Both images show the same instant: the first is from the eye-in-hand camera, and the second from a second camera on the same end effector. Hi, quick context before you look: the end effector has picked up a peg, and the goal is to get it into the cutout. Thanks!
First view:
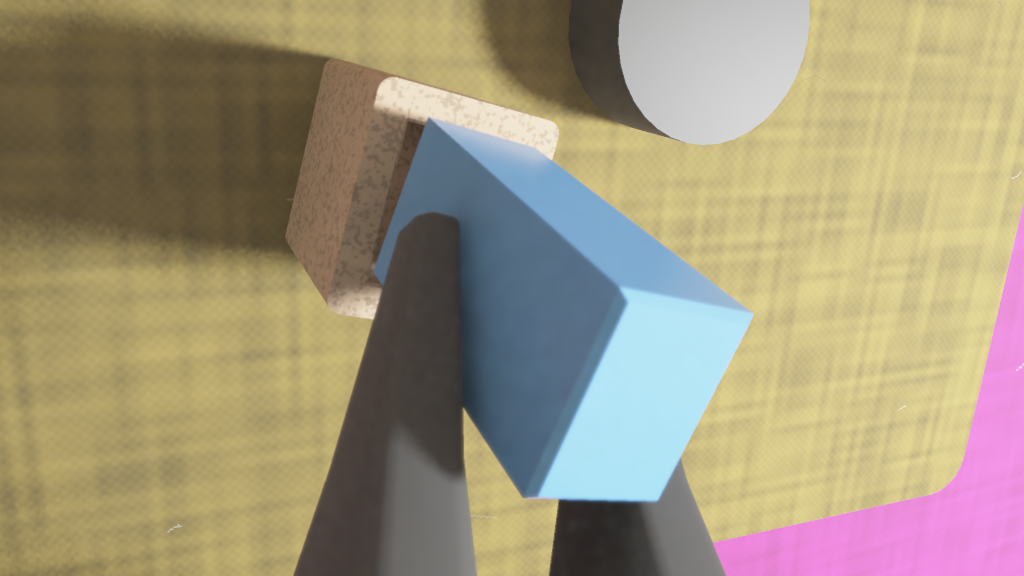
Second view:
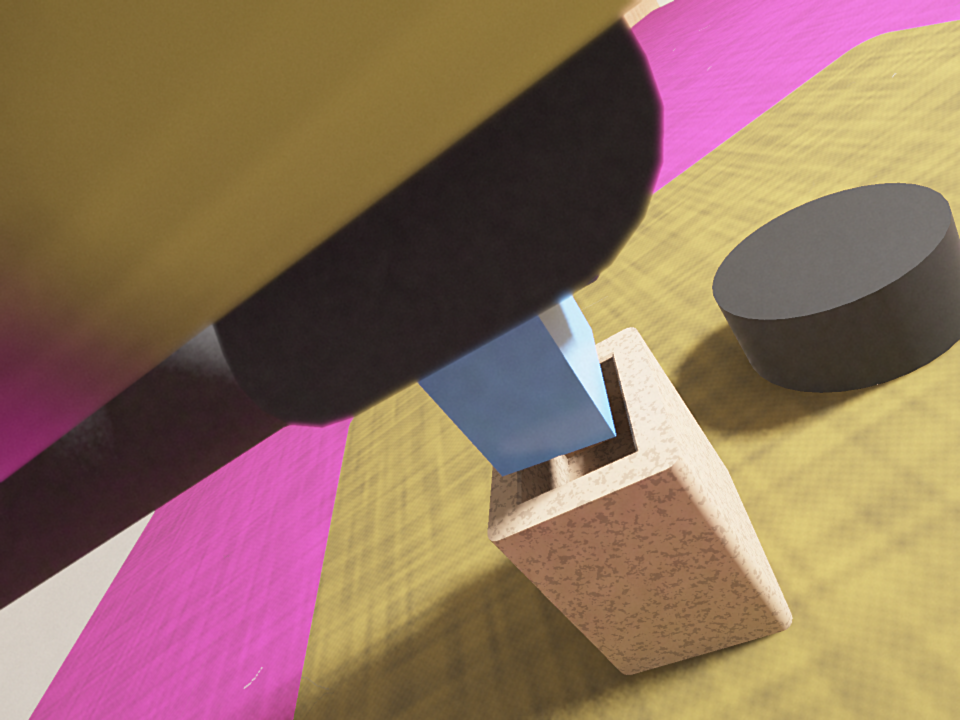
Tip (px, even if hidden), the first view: (452,206)
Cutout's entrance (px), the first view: (446,215)
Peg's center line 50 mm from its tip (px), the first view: (616,380)
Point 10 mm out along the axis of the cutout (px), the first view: (467,230)
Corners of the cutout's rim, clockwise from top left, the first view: (409,121), (521,150), (479,301), (368,282)
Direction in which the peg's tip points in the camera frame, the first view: [-0.42, -0.46, 0.78]
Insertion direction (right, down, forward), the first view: [-0.39, -0.30, 0.87]
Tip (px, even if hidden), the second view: (552,401)
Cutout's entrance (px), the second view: (568,422)
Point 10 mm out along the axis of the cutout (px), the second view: (536,380)
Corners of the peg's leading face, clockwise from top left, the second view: (507,373), (589,338), (611,437), (510,472)
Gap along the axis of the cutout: 3.7 mm
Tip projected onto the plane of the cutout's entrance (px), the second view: (563,416)
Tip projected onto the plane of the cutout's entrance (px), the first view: (444,201)
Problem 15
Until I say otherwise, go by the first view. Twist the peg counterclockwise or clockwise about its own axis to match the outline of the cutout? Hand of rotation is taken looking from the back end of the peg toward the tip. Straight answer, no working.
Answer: Counterclockwise
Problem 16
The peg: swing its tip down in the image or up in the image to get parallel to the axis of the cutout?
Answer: Down
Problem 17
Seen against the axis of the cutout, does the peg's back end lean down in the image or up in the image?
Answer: Down
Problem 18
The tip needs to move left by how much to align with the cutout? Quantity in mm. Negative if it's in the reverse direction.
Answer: -0.1
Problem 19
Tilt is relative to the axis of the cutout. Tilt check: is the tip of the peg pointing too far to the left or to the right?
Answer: left
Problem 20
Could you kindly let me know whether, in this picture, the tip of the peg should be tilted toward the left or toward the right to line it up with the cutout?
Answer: The tip should be tilted toward the right.
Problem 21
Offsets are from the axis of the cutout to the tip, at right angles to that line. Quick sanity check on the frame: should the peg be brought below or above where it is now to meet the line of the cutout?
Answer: Below
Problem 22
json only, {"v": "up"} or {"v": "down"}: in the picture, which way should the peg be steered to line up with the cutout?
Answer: {"v": "down"}
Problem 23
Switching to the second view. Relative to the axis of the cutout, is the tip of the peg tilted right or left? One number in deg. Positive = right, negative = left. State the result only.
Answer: -2
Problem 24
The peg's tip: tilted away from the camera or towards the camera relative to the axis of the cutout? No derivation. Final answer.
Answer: Away
